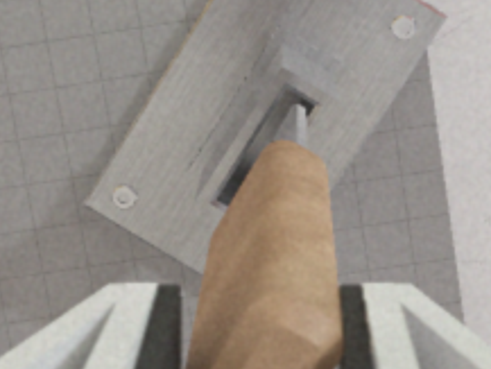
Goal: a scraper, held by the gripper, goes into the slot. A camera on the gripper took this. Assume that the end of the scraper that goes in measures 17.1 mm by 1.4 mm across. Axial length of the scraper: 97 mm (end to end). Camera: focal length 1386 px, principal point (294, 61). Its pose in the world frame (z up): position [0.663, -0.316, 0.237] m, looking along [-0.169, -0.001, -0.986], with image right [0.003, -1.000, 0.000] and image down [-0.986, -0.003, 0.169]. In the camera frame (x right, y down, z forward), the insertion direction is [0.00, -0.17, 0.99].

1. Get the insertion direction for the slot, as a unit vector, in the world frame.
[0.00, 0.00, -1.00]
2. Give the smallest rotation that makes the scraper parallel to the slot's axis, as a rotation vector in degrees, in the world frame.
[0, 0, 0]
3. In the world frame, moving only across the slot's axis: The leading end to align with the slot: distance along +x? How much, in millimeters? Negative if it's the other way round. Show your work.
Move right ≈ -1.2 mm, along [0.00, -1.00, 0.00]
Move toward the bottom of the picture ≈ 1.8 mm, along [-1.00, 0.00, 0.00]
x: -1.2 × 0.0 + 1.8 × -1.0 = -1.8 mm
Final answer: -1.8
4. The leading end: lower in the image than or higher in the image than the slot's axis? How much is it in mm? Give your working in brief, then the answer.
Leading end at (272, 143), slot at (265, 154)
Gap along the axis ≈ 0.2 mm
Pushed straight in, it lands at (272, 142)
Its miss has a component of 11.5 px toward the top of the picture
Scale that way ≈ 6.36 px/mm
Offset = 11.5 / 6.36 = 1.8 mm
Final answer: 1.8 mm higher
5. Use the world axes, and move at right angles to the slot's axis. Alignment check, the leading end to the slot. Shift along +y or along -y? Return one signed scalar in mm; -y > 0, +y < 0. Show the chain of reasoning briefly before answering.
Move right ≈ -1.2 mm, along [0.00, -1.00, 0.00]
Move toward the bottom of the picture ≈ 1.8 mm, along [-1.00, 0.00, 0.00]
y: -1.2 × -1.0 + 1.8 × 0.0 = 1.2 mm
Final answer: -1.2
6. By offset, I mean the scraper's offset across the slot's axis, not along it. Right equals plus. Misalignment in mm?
1.2 mm
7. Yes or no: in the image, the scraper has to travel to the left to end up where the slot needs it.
Yes
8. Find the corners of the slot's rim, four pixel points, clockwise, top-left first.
(287, 89), (315, 106), (243, 218), (215, 201)
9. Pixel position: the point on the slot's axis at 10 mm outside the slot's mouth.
(263, 170)
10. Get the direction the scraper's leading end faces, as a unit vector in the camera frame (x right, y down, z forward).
[0.00, -0.17, 0.99]
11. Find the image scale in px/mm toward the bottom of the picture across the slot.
6.4
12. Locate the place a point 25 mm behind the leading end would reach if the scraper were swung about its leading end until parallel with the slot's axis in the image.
(270, 185)
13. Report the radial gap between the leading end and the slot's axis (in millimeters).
2.2
